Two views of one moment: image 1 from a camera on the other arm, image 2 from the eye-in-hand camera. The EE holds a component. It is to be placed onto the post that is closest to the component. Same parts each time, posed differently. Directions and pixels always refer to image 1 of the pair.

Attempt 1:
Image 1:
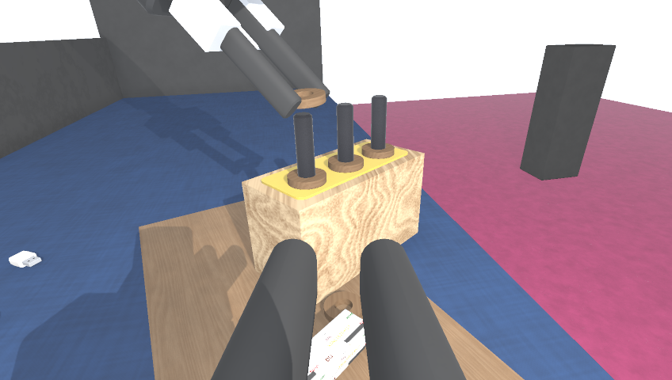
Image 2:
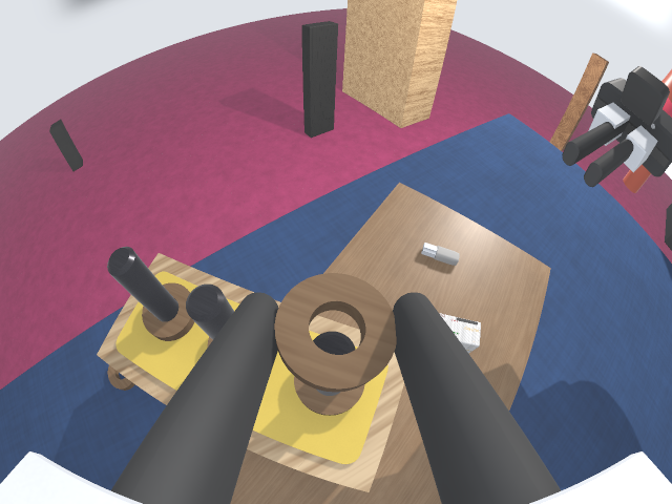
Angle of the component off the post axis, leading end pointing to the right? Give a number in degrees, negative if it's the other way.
+3.1
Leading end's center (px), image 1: (304, 102)

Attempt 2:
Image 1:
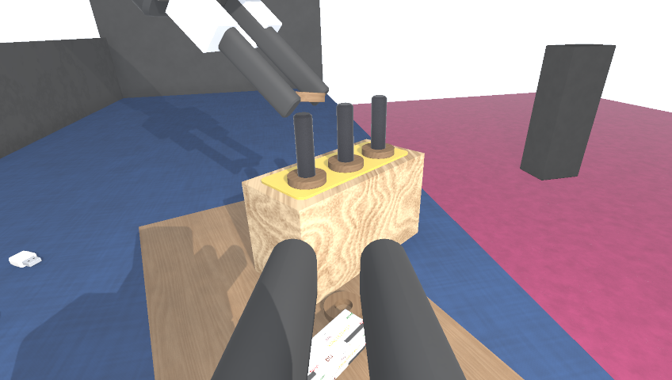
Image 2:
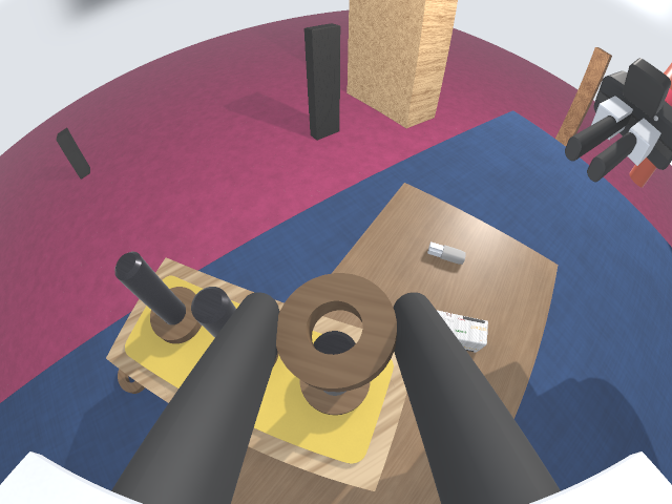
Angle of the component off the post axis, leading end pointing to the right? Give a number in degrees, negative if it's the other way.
-5.2
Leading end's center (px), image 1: (303, 100)

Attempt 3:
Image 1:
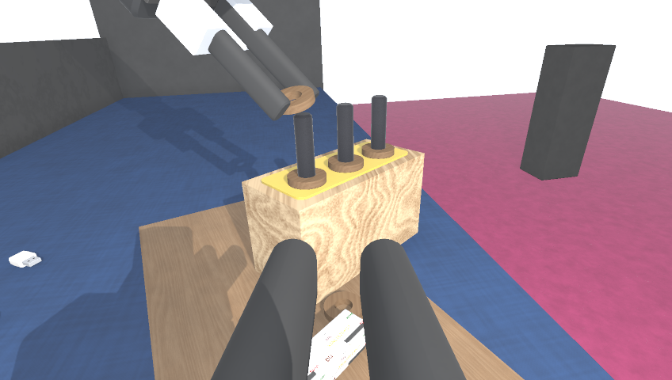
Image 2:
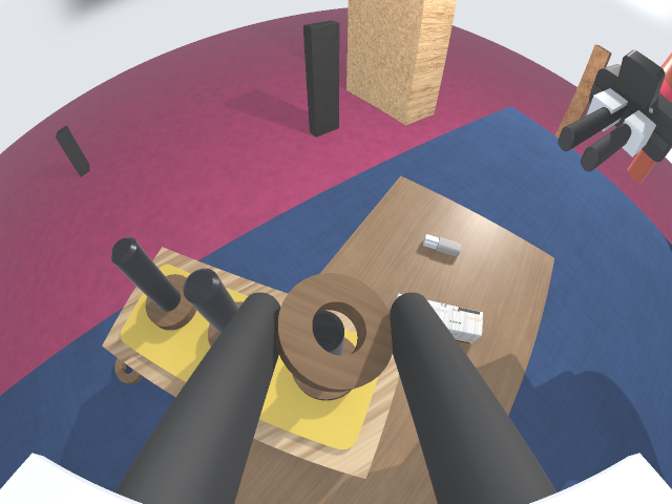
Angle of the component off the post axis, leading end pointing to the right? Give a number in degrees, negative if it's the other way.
+10.5
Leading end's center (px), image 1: (294, 103)

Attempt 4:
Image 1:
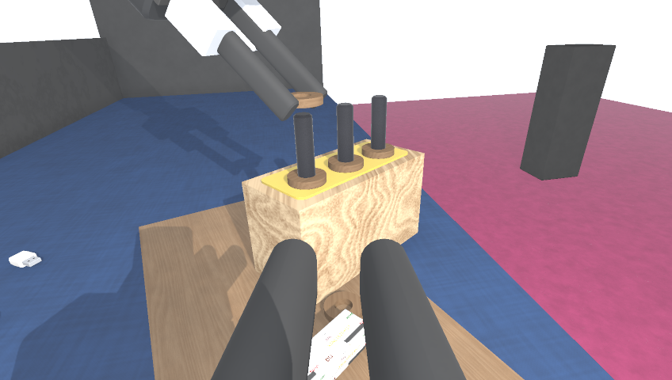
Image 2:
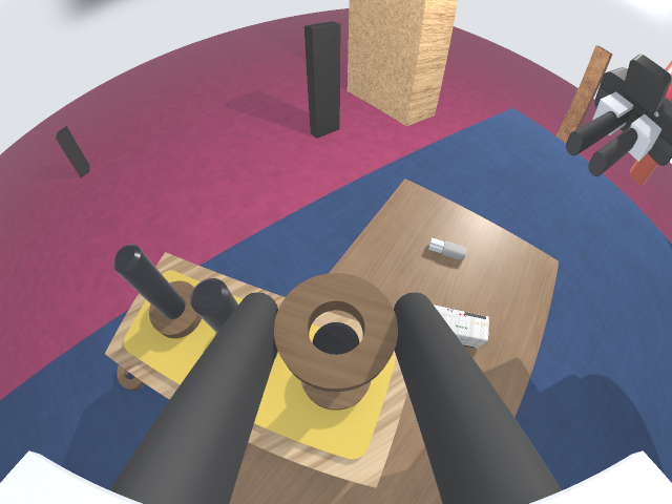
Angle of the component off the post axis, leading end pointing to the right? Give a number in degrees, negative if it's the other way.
0.0
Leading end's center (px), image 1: (301, 104)
